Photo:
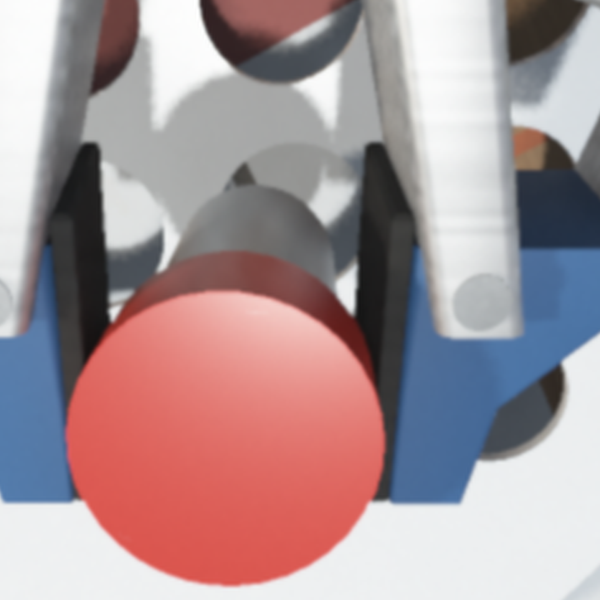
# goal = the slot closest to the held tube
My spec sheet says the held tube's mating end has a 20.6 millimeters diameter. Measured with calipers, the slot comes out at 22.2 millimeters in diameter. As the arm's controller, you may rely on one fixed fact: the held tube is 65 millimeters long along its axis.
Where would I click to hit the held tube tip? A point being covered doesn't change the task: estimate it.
(254, 264)
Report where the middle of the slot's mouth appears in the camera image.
(293, 222)
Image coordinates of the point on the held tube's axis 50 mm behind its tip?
(234, 385)
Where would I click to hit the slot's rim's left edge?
(217, 225)
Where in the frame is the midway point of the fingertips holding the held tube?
(231, 444)
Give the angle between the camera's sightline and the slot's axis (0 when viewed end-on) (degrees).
15°
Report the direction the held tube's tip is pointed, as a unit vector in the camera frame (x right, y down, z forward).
[0.06, -0.41, 0.91]
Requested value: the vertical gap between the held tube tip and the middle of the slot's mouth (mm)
15.8 mm
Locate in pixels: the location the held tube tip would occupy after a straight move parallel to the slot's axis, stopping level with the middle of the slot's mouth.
(255, 230)
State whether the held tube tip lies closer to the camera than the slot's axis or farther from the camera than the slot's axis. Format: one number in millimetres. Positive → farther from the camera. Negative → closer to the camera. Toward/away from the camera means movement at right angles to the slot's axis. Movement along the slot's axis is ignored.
+1.1
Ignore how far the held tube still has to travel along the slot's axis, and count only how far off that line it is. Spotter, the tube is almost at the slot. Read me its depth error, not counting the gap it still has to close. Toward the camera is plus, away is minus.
-1.1 mm
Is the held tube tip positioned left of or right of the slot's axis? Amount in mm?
left, 5.5 mm
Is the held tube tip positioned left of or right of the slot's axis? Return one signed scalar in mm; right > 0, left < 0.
-5.5
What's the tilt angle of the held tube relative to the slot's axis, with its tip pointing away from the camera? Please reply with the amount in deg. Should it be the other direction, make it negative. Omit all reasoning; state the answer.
+5
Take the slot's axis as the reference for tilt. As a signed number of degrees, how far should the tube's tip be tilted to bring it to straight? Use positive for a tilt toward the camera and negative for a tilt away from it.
+5°
